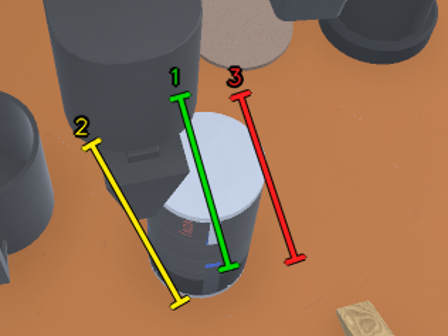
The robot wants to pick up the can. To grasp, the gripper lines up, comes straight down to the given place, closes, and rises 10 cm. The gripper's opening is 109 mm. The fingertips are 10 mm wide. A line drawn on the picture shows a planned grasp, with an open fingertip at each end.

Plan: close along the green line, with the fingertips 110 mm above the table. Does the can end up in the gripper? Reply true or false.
true
